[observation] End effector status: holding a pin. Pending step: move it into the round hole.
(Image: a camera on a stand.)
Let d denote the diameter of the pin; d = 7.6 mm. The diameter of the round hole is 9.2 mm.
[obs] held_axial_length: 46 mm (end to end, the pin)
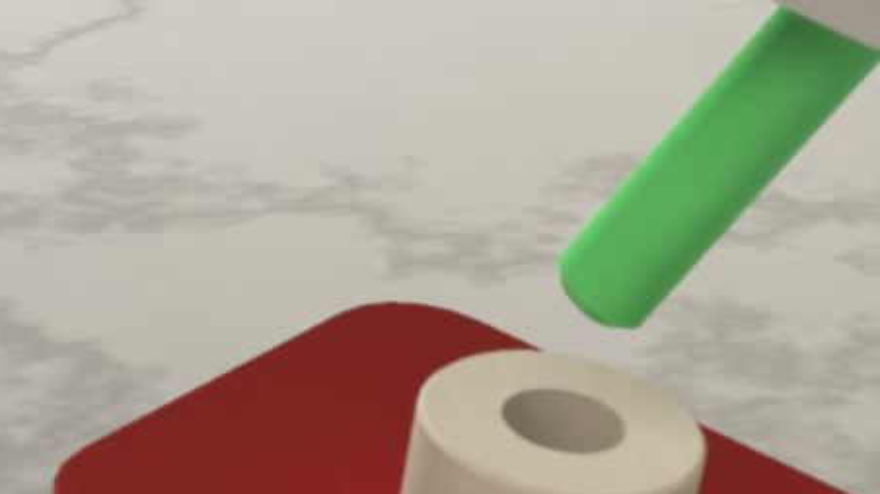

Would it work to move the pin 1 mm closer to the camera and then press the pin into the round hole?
Not yet. That move goes the wrong way. Swing the pin's back end 27° left, pivoting on its tip. Move the pin 1 mm farther from the camera. Then push it straight in.
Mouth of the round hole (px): [564, 420]
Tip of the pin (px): [591, 300]
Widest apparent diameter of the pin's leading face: 77 px
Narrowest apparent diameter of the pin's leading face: 30 px
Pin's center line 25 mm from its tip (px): [818, 46]
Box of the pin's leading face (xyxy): [560, 272, 621, 328]
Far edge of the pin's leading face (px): [594, 283]
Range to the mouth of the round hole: 24.3 cm
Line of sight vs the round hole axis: 61°
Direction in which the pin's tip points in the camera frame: [-0.64, 0.65, 0.41]
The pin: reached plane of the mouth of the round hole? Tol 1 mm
No
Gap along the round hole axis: 10 mm
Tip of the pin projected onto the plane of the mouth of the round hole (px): [565, 425]
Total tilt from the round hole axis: 27°
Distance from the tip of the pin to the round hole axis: 1 mm
